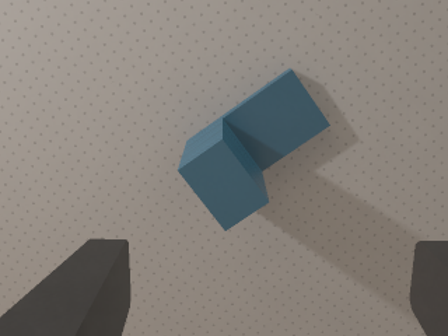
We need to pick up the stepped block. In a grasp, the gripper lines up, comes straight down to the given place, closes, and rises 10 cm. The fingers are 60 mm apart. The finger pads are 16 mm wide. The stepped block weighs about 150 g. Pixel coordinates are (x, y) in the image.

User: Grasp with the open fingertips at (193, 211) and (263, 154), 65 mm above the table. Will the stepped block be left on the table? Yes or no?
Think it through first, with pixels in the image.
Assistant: Way in: clear.
The fingers overlap it by 6 mm from their tips.
Width at the pads: 35 mm
Once gripped, the pads press on it head-on.
Weight: about 150 g
Center of mass: (236, 156), 11 mm horizontally from the middle of where it's gripped
The pads can hold that.
Answer: No
